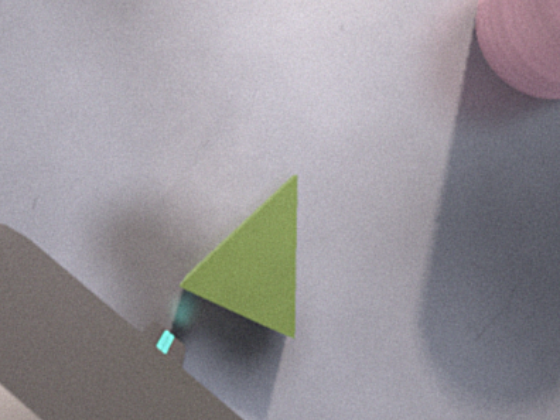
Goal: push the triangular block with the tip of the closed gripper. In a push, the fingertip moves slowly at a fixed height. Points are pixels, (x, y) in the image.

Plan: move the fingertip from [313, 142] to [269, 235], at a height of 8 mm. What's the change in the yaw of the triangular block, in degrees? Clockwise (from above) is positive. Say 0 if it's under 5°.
0
